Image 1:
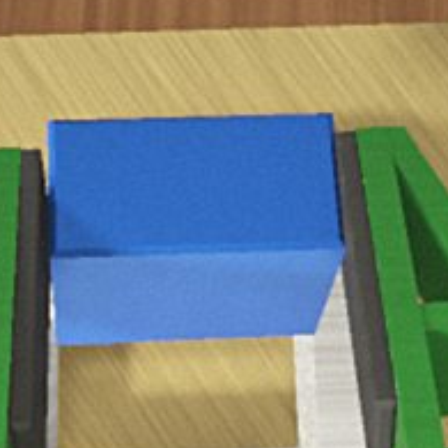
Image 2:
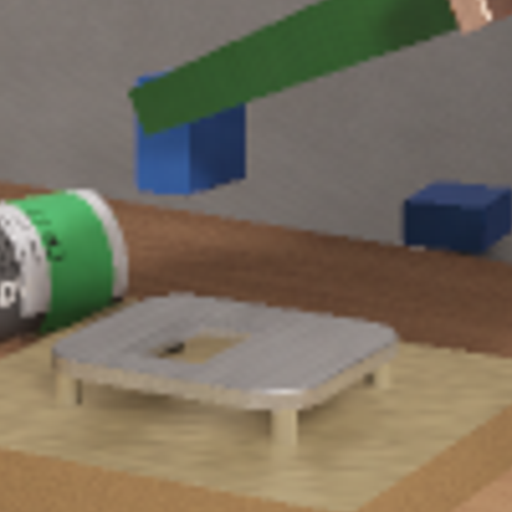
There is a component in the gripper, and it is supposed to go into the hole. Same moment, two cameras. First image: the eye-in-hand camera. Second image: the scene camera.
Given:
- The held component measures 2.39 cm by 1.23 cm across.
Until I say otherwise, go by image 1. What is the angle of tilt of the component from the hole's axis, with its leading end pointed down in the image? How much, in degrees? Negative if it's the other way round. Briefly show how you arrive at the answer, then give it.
Leading end at (182, 279)
20 mm back along its center line: (193, 197)
If it were straight, that would be at (177, 206)
The difference has a component of 10.1 px up in the image
At about 11.26 px/mm, that's 10.1 / 11.26 = 0.9 mm
Its tail end leans asin(0.9 / 20) = 3° that way, so its leading end points down in the image
=> 3

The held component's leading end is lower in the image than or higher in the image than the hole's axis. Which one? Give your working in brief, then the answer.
Leading end at (182, 279), hole at (176, 381)
Gap along the axis ≈ 31.9 mm
Pushed straight in, it lands at (189, 366)
Its miss has a component of 14.8 px up in the image
Scale that way ≈ 8.79 px/mm
Offset = 14.8 / 8.79 = 1.7 mm
=> Higher

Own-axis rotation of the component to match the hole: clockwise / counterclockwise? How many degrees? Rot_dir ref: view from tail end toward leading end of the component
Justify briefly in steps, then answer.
Across its leading end, its midline runs from (61, 283) to (303, 275)
Matched to the hole, that would run from (61, 281) to (303, 278)
So it's rolled about 1° counterclockwise
=> Clockwise, 1°

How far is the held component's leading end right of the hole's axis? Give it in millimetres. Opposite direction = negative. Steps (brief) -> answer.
Leading end at (182, 279), hole at (176, 381)
Gap along the axis ≈ 31.9 mm
Pushed straight in, it lands at (189, 366)
Its miss has a component of 13.1 px right
Scale that way ≈ 9.0 px/mm
Offset = 13.1 / 9.0 = 1.5 mm
=> 1.5
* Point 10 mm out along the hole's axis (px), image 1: (174, 357)
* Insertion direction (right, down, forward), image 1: [-0.01, 0.37, 0.93]
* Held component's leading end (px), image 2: (192, 185)
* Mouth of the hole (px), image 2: (197, 337)
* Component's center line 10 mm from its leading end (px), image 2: (191, 137)
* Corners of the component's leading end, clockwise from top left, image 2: (140, 192), (195, 175), (242, 179), (189, 196)
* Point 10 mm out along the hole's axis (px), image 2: (196, 291)
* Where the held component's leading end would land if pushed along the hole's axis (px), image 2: (194, 334)

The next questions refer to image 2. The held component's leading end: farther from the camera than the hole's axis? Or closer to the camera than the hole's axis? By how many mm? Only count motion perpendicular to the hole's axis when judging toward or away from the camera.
Farther, 2.1 mm

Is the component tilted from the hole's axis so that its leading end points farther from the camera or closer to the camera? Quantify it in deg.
Closer, 5°

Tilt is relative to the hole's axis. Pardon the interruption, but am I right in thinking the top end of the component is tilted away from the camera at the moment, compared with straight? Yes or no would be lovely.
Yes
